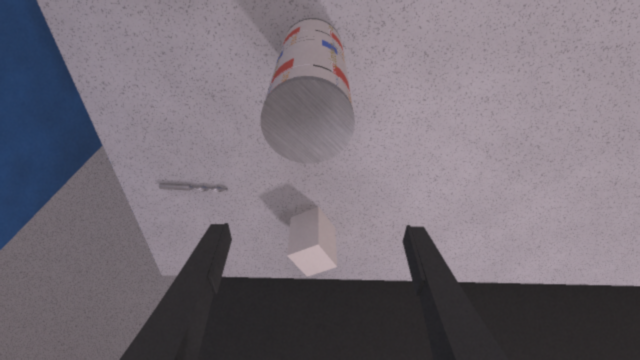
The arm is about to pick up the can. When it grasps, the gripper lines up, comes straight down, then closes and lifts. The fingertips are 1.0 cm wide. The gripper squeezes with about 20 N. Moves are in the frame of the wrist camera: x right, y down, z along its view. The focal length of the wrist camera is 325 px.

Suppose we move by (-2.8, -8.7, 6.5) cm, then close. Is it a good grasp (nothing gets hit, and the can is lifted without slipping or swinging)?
No.

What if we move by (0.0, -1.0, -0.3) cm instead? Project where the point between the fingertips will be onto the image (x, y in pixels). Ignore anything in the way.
(317, 208)

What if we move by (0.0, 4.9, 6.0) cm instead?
(318, 297)
